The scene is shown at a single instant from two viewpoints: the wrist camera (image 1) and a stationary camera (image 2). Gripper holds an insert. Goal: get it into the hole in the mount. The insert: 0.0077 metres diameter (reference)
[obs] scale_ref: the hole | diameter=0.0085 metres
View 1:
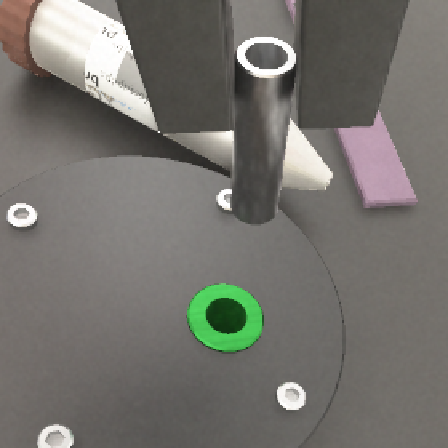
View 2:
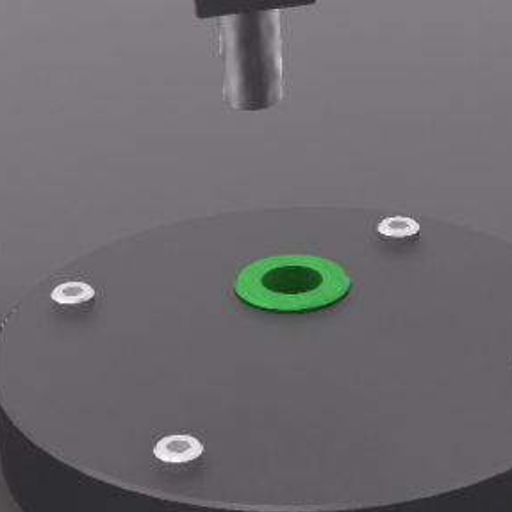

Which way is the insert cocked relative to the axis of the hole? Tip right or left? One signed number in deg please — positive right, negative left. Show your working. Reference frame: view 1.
Tip at (254, 206)
20 mm back along its center line: (263, 94)
If it were straight, that would be at (285, 100)
The difference has a component of 22.6 px left
At about 7.78 px/mm, that's 22.6 / 7.78 = 2.9 mm
Its rear end leans asin(2.9 / 20) = 8° that way, so its tip points right
Answer: 8
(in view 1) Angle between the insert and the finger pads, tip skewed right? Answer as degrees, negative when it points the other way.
-5
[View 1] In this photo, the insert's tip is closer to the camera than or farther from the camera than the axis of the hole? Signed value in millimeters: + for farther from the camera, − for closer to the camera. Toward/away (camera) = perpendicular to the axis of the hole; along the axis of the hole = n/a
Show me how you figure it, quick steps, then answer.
View 1: tip at (254, 206), hole at (226, 315)
View 2: tip at (253, 95), hole at (291, 279)
Let g be the gap along the axis, d the offset away from view 1's camera, and s the offset to the right in view 1
s ≈ -0.8 mm
In view 1 it looks 18.1 mm out along the axis: 0.53 g + 0.85 d + 0.01 s = 18.1
In view 2 it looks 23.9 mm out along the axis: 0.89 g + 0.06 d + 0.45 s = 23.9
Solving: g = 27.0 mm, d = 4.5 mm
Answer: 4.5
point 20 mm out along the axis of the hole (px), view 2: (288, 143)
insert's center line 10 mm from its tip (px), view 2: (249, 25)
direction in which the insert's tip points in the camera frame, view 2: [0.08, 0.76, 0.65]
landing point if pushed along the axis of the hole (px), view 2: (259, 281)
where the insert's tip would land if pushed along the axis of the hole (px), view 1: (228, 297)
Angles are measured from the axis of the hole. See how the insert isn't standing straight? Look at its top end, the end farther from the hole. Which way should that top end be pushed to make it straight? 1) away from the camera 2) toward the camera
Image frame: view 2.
1
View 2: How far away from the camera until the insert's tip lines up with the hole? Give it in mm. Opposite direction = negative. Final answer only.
0.2
